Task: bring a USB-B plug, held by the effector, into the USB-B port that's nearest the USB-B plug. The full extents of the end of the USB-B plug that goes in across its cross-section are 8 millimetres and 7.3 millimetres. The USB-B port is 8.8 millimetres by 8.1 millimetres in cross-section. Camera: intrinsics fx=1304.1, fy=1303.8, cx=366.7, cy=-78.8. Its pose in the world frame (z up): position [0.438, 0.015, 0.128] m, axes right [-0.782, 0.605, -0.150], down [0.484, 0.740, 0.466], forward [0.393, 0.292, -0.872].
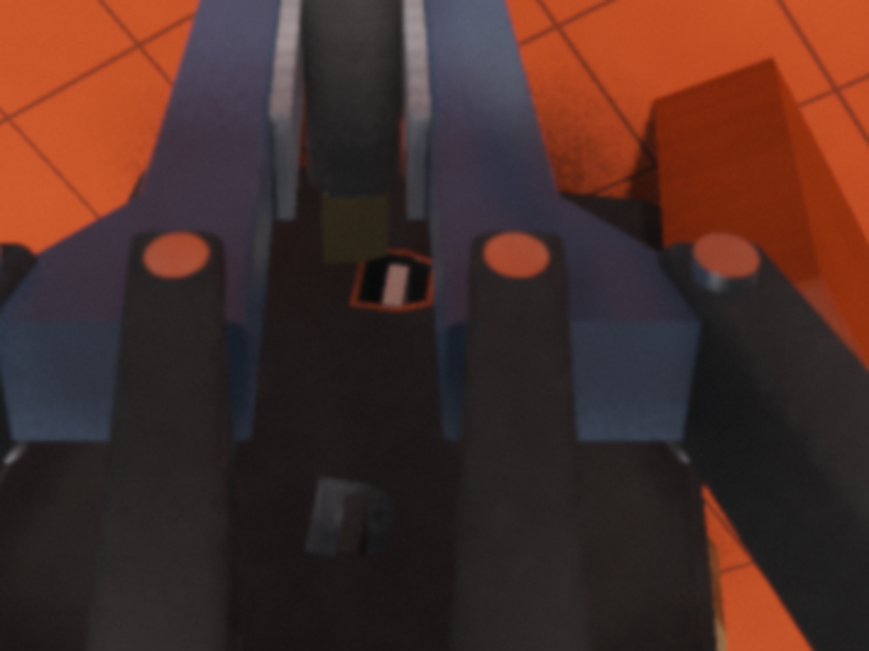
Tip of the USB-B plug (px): x=355, y=239
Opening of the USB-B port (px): x=395, y=279
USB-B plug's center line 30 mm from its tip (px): x=352, y=22
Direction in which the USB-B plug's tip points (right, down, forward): [0.01, 0.88, 0.48]
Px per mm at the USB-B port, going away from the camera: 6.0
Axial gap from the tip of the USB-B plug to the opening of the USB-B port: 7.4 mm
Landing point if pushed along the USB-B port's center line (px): x=356, y=287
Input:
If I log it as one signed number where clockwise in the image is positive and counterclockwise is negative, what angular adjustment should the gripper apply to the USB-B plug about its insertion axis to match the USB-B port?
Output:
9°
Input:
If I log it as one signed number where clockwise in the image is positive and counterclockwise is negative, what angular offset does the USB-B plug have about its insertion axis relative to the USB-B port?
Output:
-9°
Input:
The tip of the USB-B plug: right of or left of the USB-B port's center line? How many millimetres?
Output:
Left, 4.7 mm
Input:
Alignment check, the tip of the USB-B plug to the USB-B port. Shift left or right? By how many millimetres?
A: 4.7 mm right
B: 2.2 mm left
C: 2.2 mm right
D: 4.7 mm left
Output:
A
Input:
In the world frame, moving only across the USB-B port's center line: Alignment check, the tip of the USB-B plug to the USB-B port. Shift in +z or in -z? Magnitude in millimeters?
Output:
-z, 1.9 mm
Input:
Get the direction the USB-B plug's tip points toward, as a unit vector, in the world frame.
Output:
[0.61, 0.79, -0.01]
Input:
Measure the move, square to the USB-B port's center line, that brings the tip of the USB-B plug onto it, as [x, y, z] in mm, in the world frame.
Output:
[-3.5, 2.7, -1.9]
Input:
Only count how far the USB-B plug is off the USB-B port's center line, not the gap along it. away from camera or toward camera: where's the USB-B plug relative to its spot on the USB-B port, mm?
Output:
toward camera, 1.3 mm
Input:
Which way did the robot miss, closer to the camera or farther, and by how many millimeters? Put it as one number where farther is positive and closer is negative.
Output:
-1.3 mm
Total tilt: 1°
